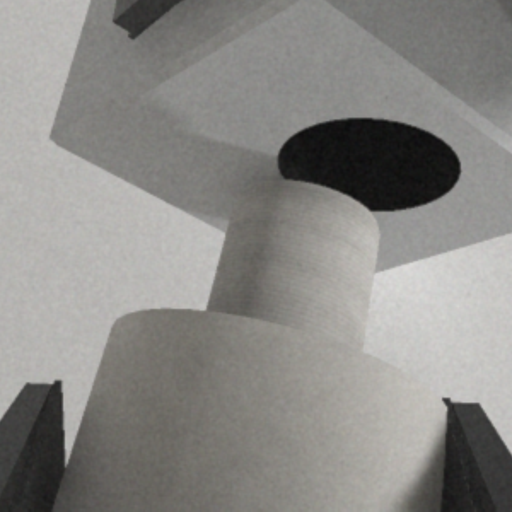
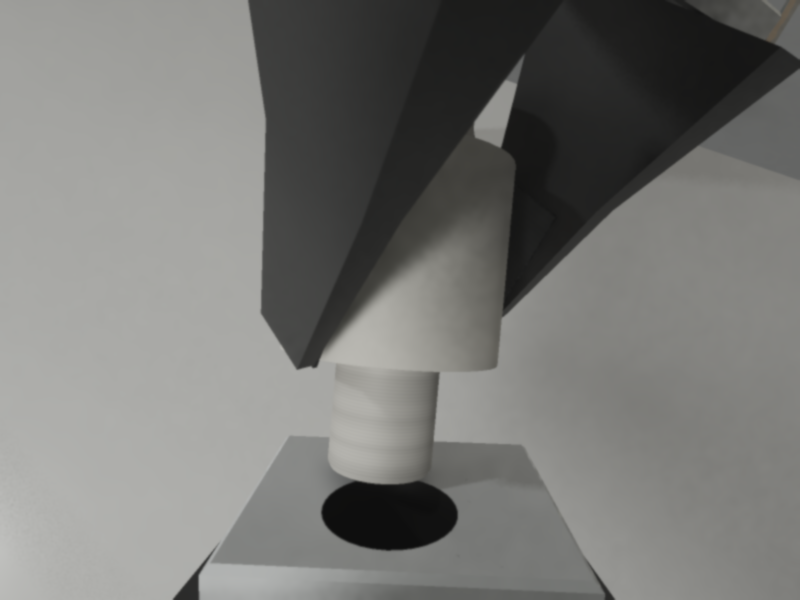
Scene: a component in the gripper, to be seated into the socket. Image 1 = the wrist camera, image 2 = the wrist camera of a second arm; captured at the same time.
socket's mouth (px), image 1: (367, 168)
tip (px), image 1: (306, 214)
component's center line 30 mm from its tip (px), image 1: (254, 470)
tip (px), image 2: (379, 465)
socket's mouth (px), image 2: (389, 508)
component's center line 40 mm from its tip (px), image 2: (398, 245)
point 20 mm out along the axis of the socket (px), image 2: (393, 385)
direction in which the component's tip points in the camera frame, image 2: [-0.09, 1.00, 0.01]
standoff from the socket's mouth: 1.3 mm
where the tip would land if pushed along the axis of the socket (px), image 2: (379, 472)
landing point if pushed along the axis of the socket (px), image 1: (307, 205)
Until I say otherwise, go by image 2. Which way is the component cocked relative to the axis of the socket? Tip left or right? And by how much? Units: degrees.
left, 3 deg
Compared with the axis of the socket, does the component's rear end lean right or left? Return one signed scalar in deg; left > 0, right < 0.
-3
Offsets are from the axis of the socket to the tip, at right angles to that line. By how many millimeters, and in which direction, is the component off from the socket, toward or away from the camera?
12.3 mm away from the camera
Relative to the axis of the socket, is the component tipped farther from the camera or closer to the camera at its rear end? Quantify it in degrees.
farther, 7 deg
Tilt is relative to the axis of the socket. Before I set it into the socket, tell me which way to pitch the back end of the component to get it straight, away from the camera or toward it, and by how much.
Toward the camera by 7°
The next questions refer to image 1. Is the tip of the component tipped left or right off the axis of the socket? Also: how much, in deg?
right, 7 deg
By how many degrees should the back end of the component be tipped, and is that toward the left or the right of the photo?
7°, toward the right.
